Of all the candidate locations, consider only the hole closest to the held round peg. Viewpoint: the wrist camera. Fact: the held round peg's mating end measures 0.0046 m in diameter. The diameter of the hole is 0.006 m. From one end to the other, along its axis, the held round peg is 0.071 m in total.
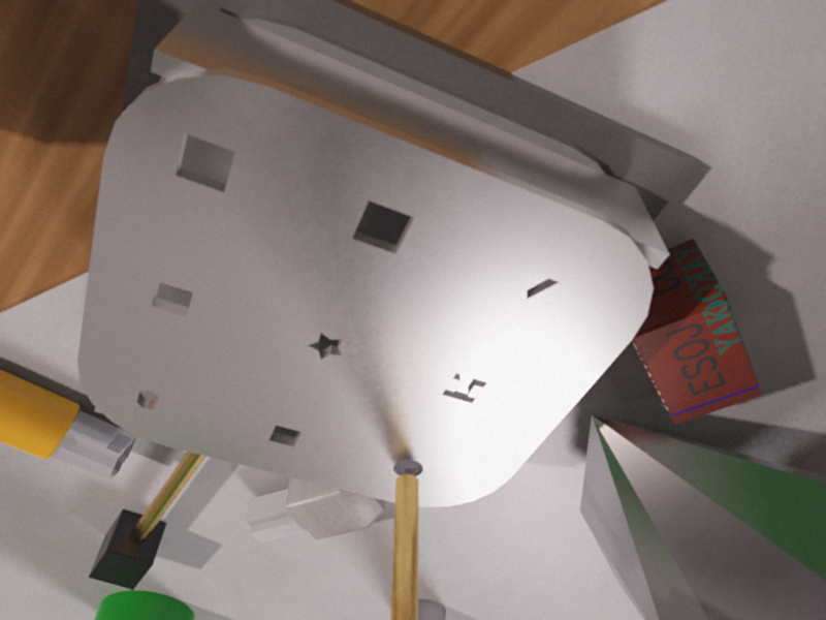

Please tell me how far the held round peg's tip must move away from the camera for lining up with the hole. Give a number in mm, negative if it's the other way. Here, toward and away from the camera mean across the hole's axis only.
-0.3

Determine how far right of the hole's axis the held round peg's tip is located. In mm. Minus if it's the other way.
-0.2

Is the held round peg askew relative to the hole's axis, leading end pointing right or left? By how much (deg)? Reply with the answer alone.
Right, 0.1°

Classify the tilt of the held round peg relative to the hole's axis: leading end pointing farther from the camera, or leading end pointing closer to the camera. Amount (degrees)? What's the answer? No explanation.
Closer, 0.2°

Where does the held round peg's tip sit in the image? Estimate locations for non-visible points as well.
(407, 481)

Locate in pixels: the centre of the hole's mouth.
(408, 468)

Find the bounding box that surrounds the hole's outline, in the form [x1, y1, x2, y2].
[393, 459, 423, 477]

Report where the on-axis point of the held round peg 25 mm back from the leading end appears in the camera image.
(404, 608)

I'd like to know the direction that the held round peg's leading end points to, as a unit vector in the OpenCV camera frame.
[0.01, -0.65, 0.76]

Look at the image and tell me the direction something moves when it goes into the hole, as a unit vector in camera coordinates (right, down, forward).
[0.00, -0.65, 0.76]

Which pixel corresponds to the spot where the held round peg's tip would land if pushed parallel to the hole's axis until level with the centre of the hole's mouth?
(407, 469)

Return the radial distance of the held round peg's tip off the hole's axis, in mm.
0.4 mm
